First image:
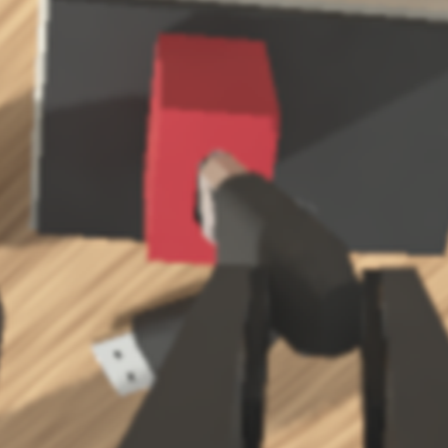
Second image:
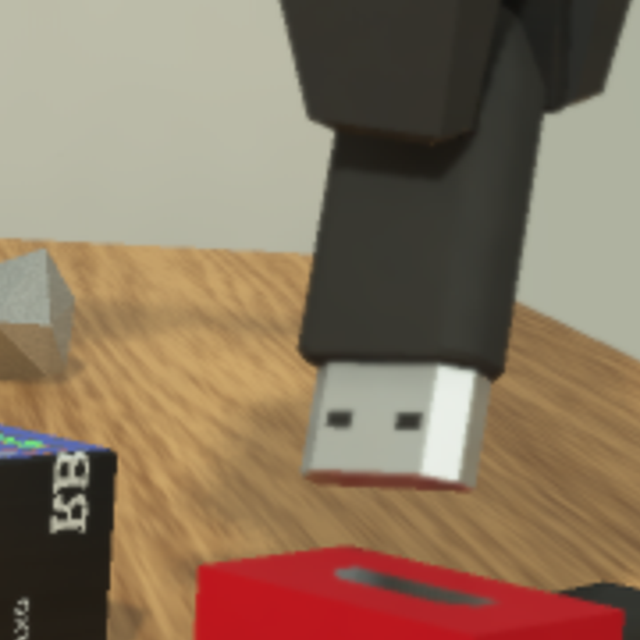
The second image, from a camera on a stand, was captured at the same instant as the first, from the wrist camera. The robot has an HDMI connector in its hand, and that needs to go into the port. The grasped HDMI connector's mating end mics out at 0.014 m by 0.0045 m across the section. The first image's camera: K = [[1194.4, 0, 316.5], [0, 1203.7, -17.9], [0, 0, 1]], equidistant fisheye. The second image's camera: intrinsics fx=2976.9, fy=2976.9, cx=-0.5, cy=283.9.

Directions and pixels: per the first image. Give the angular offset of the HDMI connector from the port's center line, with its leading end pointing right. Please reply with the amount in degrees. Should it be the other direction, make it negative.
-21

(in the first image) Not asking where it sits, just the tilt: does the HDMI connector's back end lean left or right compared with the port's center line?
Right

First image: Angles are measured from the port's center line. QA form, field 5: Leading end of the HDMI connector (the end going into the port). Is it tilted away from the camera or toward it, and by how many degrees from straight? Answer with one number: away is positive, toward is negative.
6°

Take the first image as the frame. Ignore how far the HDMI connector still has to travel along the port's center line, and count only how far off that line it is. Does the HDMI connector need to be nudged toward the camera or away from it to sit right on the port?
Away from it

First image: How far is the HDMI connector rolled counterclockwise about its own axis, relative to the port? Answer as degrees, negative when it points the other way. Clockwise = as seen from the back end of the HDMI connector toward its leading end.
8

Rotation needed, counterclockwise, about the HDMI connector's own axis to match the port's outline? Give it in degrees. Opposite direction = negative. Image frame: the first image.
-8

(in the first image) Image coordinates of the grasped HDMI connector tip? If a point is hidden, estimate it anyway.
[215, 199]

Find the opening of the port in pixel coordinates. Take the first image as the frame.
[211, 192]

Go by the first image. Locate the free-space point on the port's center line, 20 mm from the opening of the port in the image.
[219, 268]

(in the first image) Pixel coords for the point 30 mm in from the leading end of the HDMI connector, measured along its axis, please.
[311, 290]

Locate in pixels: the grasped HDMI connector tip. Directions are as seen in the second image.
[379, 482]

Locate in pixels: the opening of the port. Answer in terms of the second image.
[407, 587]

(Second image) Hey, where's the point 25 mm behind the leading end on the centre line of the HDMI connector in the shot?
[430, 173]

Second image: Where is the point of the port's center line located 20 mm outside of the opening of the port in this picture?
[426, 326]

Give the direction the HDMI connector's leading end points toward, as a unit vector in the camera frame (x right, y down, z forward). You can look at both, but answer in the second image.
[-0.19, 0.95, -0.24]

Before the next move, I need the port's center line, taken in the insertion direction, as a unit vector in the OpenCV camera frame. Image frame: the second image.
[-0.06, 0.99, 0.10]

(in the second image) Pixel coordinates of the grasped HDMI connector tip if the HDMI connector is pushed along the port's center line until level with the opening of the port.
[372, 579]

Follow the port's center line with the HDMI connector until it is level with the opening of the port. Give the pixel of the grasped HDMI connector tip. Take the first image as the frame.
[212, 173]

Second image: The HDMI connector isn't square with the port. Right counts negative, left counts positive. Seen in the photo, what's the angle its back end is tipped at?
-5°

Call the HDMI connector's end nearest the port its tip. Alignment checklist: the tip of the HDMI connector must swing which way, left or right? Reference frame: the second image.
right
